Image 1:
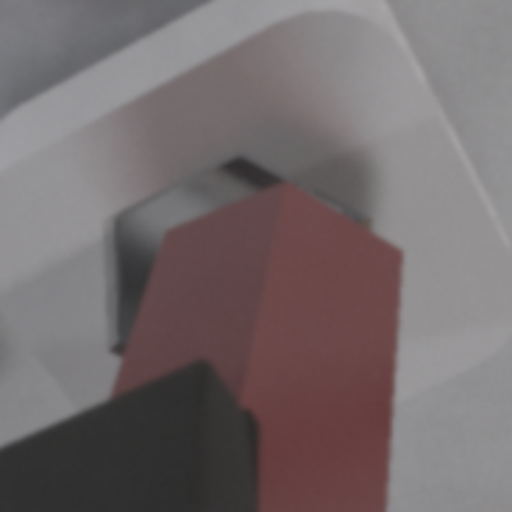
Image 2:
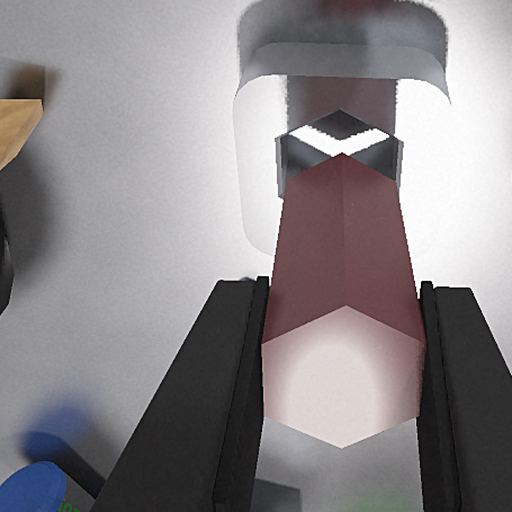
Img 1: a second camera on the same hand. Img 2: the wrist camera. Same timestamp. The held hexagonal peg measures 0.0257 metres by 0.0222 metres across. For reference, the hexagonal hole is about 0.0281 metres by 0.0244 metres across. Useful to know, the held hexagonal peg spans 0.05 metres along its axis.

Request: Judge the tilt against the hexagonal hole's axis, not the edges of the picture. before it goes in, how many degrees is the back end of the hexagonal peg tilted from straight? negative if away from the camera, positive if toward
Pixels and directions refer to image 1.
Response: -2.3°

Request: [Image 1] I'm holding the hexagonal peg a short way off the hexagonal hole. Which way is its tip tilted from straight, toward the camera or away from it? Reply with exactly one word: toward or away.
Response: toward

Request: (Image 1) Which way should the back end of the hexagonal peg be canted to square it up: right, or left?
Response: It should be canted right.

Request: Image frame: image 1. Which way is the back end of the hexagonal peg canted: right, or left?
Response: It's canted left.

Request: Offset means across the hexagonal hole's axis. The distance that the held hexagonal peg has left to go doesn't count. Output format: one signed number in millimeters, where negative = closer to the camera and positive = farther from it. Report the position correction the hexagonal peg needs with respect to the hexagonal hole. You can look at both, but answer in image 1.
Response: 2.5

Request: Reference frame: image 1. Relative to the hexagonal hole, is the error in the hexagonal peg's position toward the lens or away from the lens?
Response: Toward the lens

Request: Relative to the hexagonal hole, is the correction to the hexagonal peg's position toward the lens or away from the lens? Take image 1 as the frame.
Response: Away from the lens

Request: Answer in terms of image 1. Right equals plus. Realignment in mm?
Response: -4.2 mm

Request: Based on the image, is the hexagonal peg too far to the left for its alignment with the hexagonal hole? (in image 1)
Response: No
